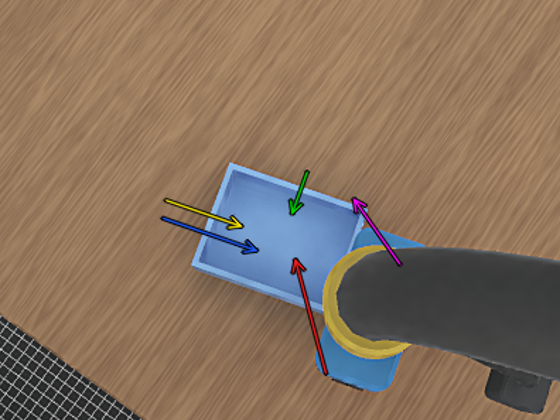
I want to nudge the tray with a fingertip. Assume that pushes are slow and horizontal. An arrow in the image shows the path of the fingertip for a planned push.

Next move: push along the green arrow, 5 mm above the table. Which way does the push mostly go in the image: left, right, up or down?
down

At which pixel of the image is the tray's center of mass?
[281, 241]

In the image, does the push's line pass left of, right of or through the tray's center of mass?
Through it

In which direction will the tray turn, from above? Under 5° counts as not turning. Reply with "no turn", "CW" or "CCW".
no turn
